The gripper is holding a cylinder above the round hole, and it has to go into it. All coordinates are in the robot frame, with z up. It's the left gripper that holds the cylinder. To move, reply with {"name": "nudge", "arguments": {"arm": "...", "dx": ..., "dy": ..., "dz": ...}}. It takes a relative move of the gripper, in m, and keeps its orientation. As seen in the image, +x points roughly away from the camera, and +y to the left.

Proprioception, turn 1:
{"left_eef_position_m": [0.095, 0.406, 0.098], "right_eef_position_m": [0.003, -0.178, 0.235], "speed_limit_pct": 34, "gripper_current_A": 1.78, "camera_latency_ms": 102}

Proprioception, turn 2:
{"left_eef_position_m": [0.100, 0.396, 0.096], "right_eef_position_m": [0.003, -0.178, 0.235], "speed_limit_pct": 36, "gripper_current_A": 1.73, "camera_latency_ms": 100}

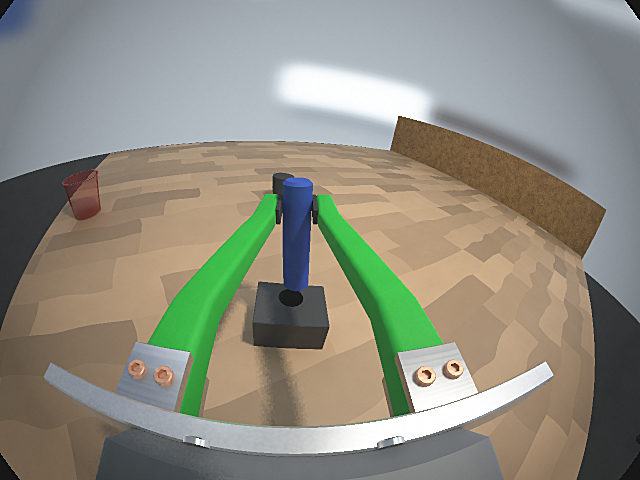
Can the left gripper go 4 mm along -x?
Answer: {"name": "nudge", "arguments": {"arm": "left", "dx": -0.004, "dy": 0.000, "dz": 0.000}}
